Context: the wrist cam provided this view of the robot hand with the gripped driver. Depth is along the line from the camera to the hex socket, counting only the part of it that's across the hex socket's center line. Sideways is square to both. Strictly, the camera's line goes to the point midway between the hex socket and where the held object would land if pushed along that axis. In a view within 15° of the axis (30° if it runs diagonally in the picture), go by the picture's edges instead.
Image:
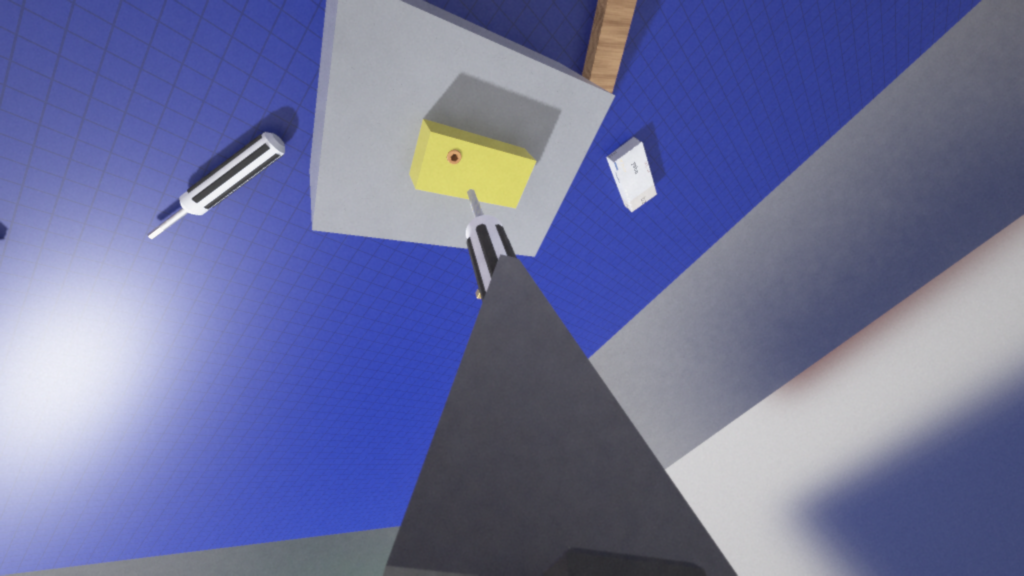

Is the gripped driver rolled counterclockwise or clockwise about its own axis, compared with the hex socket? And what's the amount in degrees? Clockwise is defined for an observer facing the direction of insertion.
Can't tell exactly from this view: probably between 20 degrees clockwise and 12 degrees counterclockwise. I'd look again from closer, or from another side.

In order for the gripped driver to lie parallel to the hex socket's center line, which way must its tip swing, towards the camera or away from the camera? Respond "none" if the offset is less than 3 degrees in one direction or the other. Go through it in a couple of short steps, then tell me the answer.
If it were straight, the gripped driver would be seen about 33° from end-on
It's seen about 27° from end-on
Its tail end leans 33 - 27 = 6° towards the camera, so its tip points away from the camera
=> Towards

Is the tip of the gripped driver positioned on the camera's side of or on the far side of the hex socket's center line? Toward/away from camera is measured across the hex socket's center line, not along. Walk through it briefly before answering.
Tip at (471, 192), hex socket at (454, 157)
Gap along the axis ≈ 33.0 mm
Pushed straight in, it lands at (452, 161)
Its miss has a component of 1.7 px away from the camera
Scale that way ≈ 1.84 px/mm
Offset = 1.7 / 1.84 = 0.9 mm
=> Far side

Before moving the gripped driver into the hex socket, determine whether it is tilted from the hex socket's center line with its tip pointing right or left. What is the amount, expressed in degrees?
Right, 6 degrees

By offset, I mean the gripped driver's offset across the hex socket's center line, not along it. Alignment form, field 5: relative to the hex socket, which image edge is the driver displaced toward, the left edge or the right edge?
Left edge

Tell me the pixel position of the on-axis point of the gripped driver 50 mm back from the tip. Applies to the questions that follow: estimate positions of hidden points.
(492, 253)

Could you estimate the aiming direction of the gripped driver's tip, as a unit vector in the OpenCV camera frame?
[-0.24, -0.63, 0.74]

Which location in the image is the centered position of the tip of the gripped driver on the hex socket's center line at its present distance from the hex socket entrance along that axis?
(473, 188)

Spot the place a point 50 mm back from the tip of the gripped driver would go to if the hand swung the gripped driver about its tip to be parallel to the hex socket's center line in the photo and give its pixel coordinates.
(510, 257)
